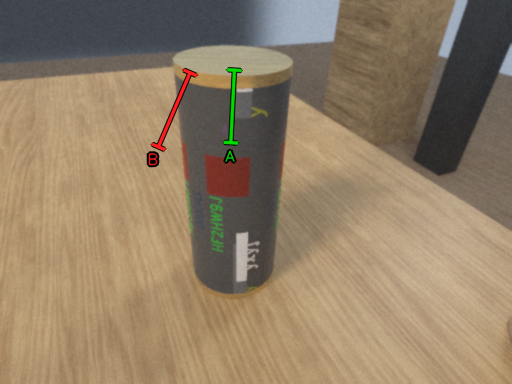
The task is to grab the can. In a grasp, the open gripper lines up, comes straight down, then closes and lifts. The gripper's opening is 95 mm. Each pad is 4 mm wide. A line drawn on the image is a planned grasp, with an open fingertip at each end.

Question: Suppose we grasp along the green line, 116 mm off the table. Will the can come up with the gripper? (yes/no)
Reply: yes

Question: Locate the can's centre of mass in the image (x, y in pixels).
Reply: [233, 183]
